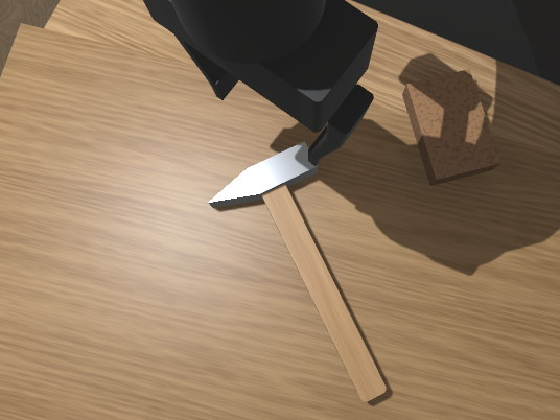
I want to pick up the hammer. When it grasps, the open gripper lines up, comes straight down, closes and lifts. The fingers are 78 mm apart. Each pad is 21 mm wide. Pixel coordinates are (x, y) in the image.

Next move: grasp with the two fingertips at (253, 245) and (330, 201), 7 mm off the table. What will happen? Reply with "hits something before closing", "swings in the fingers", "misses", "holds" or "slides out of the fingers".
holds
